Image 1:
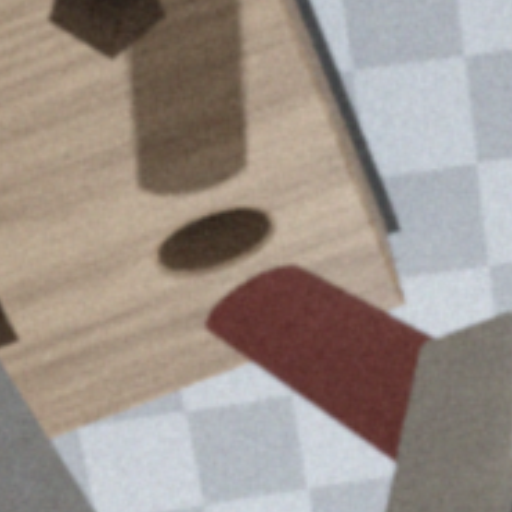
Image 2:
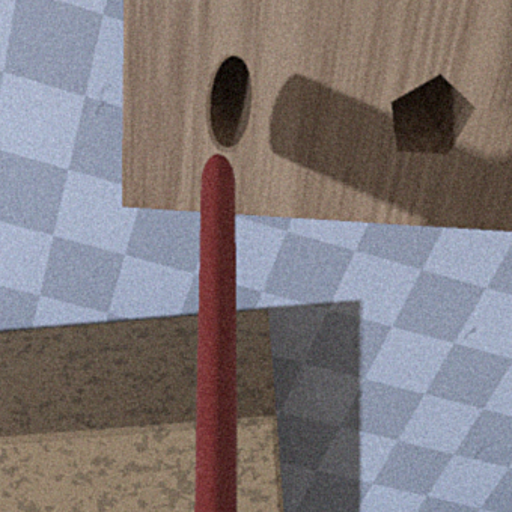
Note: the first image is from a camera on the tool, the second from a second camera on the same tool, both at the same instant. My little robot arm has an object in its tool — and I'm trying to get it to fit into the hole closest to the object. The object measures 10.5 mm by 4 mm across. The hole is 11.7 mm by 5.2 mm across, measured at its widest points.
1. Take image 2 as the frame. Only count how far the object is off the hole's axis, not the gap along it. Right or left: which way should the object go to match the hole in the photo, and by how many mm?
Right, 2 mm

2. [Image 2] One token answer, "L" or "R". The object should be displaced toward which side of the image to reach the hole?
R

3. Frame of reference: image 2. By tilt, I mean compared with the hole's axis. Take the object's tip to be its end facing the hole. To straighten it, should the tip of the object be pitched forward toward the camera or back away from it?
The tip should be pitched back away from the camera.

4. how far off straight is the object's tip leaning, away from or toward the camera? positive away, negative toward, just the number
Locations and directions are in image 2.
-19°

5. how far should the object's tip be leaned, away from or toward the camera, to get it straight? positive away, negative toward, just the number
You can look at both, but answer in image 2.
+19°

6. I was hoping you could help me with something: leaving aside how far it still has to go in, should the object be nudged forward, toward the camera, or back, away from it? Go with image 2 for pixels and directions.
forward

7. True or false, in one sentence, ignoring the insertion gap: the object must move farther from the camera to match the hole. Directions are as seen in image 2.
False, it must not move farther from the camera.

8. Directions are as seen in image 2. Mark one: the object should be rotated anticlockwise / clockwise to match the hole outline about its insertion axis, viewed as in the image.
clockwise
